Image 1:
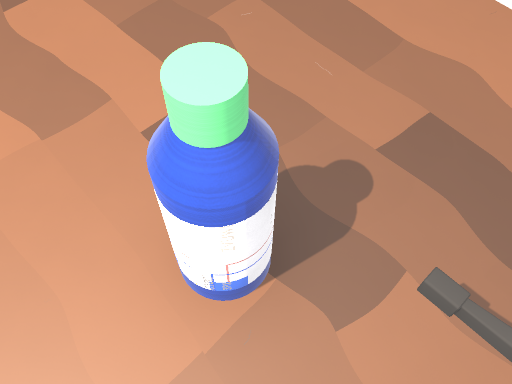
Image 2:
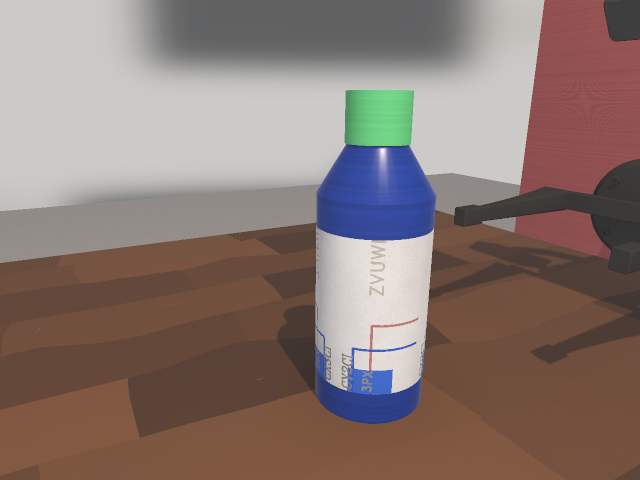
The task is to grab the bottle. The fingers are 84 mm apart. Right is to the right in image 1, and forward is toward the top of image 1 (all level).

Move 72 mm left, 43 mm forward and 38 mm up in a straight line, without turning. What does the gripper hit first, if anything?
The bottle
